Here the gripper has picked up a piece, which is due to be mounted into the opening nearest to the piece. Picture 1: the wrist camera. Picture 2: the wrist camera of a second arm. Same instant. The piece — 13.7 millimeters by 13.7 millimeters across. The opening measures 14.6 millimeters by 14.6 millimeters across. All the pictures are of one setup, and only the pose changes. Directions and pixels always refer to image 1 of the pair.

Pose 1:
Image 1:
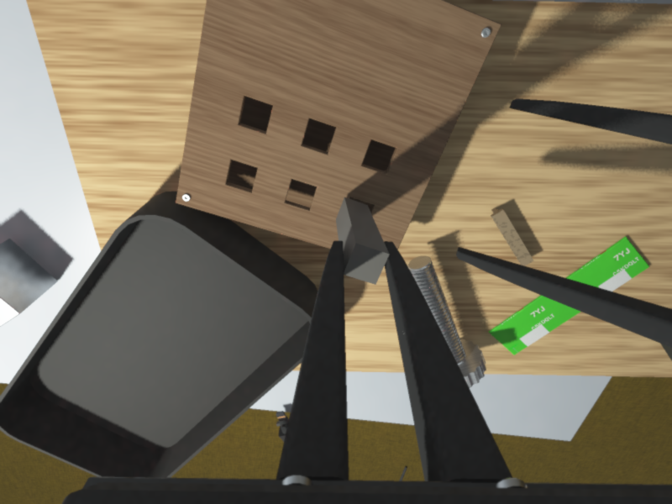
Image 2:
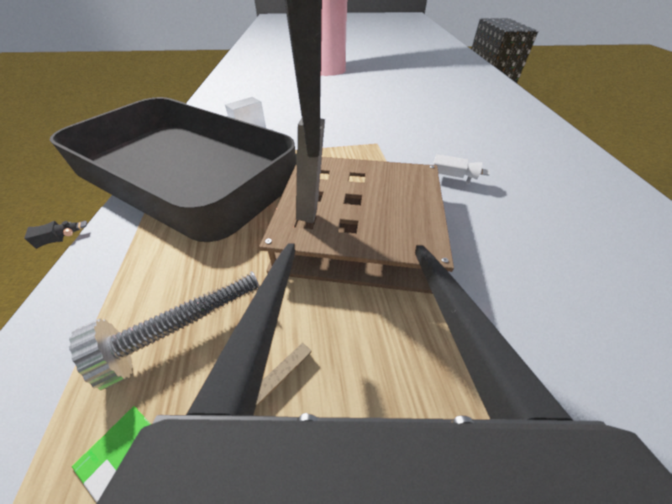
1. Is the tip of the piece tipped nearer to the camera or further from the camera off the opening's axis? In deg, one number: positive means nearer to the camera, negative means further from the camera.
-6
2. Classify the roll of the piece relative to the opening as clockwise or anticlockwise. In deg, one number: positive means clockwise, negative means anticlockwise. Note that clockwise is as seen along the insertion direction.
2
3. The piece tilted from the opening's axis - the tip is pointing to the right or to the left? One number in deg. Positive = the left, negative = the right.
3
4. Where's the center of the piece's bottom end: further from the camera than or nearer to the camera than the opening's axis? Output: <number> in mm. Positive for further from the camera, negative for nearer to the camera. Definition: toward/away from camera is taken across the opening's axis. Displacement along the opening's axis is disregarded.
-1.8
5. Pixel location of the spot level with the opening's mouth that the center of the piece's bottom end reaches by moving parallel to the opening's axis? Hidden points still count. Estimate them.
[351, 210]

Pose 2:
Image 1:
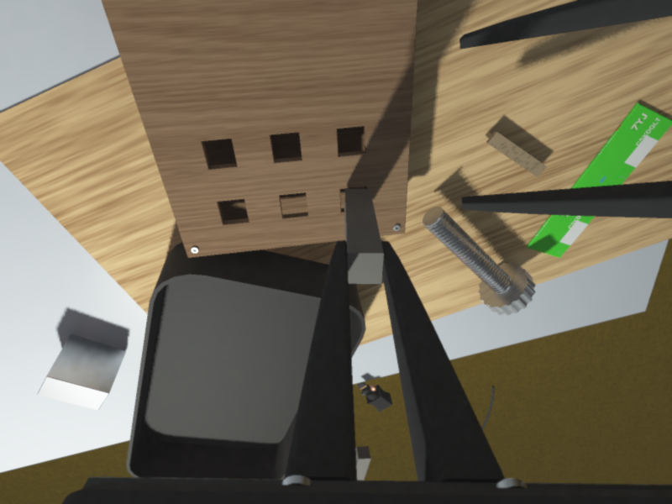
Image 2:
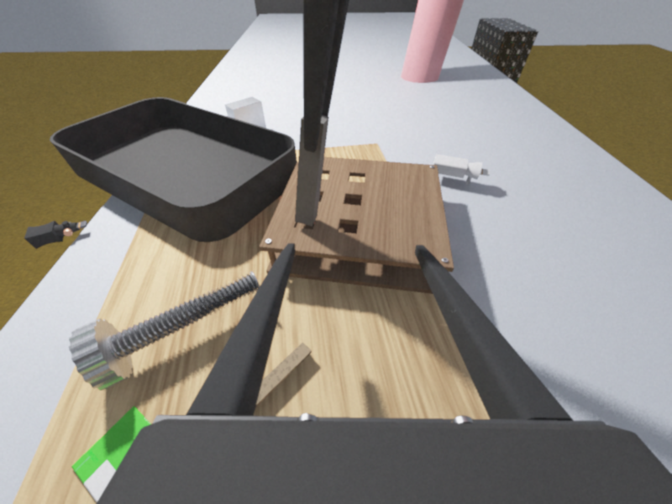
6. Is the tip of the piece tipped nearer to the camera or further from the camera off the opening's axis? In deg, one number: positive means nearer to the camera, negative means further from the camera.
-9
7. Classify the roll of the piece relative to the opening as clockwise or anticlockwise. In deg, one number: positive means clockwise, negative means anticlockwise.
4
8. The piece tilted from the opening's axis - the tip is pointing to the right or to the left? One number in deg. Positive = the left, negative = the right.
-4
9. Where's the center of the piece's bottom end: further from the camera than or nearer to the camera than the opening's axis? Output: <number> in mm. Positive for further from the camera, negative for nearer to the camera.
-0.9
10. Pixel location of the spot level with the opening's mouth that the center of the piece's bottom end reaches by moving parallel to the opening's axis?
[355, 197]

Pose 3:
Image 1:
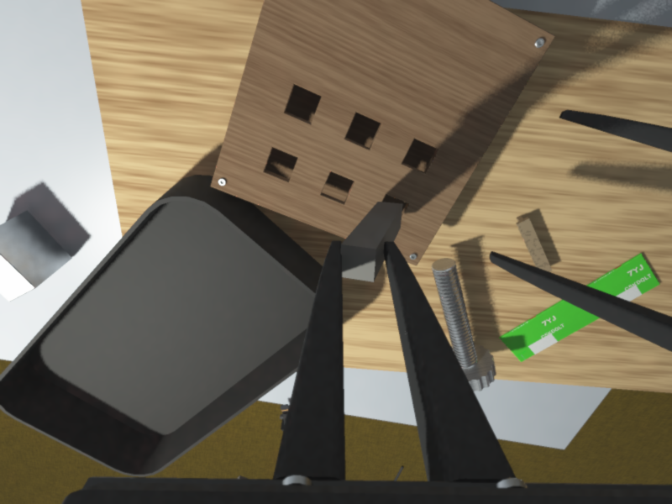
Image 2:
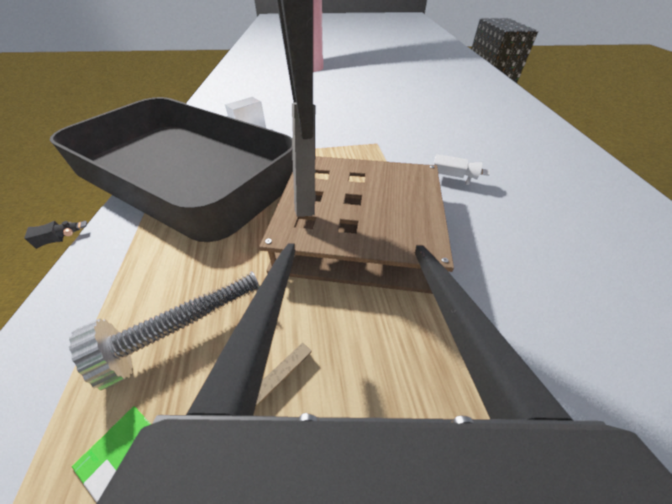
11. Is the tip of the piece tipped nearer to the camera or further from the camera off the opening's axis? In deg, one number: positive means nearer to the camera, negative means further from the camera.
-12
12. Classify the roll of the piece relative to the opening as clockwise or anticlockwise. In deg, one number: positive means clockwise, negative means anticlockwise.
-22
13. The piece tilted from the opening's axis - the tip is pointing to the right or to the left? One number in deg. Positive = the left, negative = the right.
-13
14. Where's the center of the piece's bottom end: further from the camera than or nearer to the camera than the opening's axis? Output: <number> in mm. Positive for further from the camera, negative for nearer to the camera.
-1.1
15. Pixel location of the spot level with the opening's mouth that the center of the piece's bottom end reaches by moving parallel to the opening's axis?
[387, 209]

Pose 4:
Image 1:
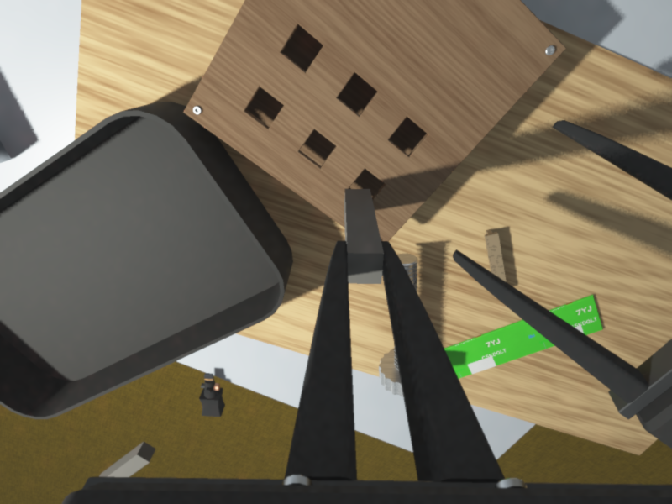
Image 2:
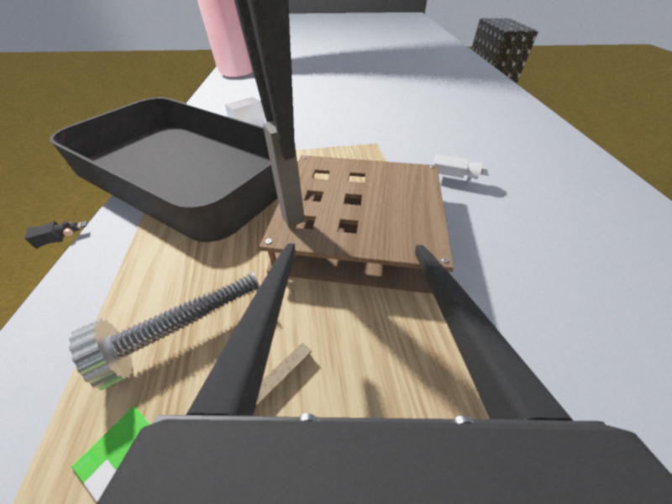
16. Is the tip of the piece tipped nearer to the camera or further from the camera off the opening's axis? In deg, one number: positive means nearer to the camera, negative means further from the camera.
1
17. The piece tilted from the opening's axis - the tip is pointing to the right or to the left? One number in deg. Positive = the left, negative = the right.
2
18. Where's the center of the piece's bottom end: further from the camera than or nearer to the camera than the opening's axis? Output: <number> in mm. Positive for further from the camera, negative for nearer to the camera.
7.0
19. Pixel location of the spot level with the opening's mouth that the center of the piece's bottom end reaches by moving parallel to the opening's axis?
[356, 199]

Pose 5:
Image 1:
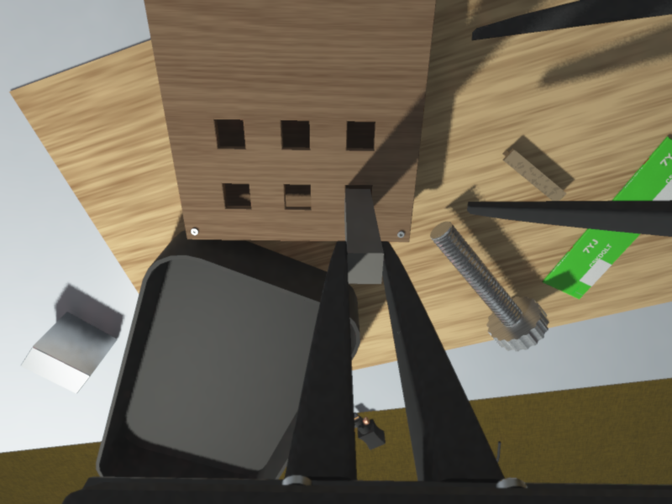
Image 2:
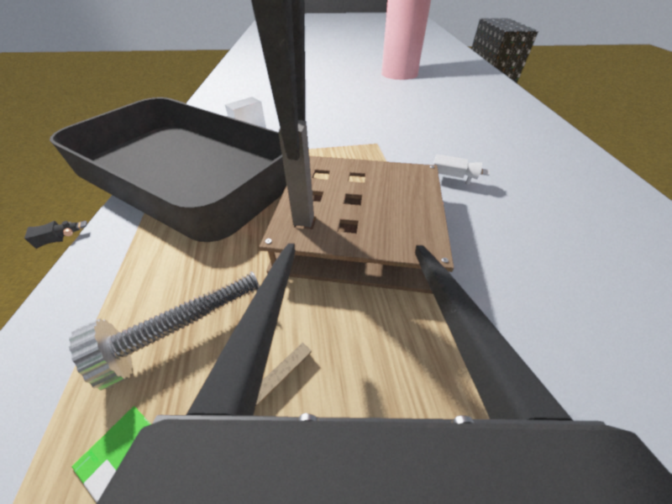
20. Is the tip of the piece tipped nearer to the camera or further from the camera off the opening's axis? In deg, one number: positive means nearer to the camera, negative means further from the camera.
0
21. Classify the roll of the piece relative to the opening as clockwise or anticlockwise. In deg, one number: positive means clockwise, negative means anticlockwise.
0
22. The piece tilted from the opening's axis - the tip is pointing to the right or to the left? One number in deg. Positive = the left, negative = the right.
0
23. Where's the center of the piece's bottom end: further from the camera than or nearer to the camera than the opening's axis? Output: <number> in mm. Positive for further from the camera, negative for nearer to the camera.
1.3
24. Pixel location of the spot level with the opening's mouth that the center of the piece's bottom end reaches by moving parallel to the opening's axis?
[356, 200]
